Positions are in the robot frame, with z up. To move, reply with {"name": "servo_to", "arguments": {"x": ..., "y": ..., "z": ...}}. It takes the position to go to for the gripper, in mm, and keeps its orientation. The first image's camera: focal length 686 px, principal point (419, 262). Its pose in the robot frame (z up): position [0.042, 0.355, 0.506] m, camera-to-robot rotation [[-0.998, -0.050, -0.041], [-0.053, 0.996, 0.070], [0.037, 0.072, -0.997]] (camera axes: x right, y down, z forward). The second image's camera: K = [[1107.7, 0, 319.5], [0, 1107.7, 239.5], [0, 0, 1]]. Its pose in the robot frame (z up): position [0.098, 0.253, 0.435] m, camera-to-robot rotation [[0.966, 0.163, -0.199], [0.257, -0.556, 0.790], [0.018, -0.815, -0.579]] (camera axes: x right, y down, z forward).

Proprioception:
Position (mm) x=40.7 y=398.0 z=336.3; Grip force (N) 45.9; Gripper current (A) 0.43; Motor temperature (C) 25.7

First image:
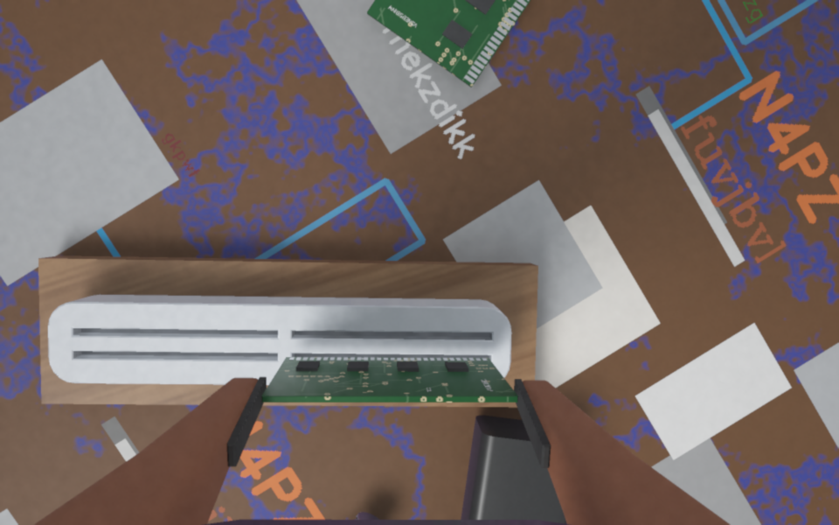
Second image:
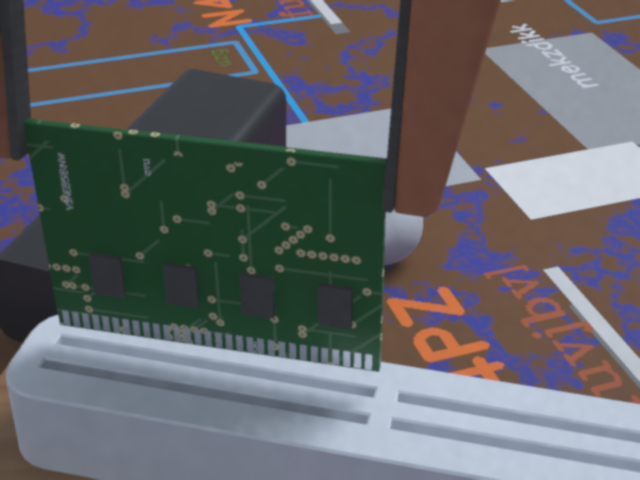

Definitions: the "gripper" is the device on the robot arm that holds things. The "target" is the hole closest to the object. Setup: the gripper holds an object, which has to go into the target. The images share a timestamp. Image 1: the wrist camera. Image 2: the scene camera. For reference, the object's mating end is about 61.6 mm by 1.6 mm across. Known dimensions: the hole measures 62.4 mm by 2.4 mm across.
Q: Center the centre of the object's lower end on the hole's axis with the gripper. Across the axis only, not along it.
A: {"name": "servo_to", "arguments": {"x": 39.5, "y": 398.5, "z": 336.3}}
